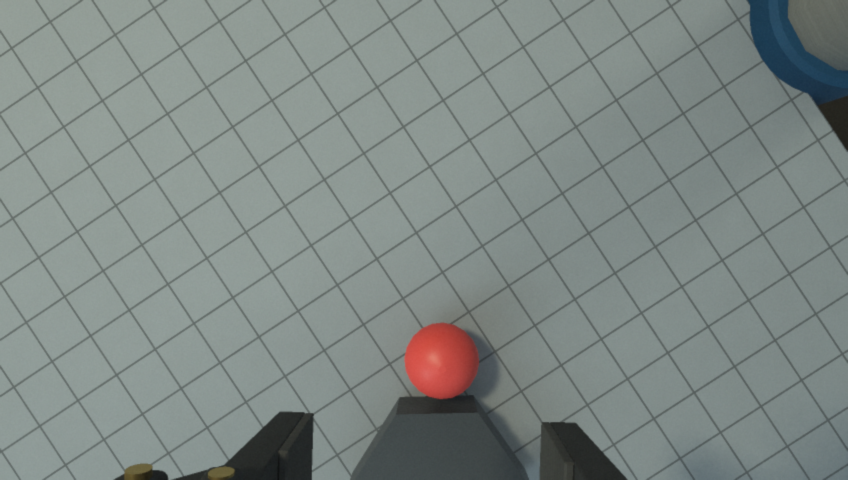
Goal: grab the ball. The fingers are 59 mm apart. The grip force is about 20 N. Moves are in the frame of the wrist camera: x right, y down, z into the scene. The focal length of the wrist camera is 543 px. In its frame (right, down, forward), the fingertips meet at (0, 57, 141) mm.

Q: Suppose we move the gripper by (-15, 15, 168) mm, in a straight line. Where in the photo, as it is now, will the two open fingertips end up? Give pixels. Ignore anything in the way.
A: (346, 363) and (449, 367)

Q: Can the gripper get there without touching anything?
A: No
